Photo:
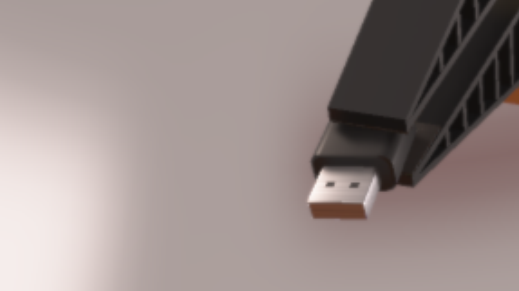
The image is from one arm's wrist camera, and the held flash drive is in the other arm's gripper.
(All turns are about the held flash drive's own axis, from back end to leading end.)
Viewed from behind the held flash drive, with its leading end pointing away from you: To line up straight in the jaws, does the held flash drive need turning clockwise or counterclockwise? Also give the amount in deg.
counterclockwise, 4°
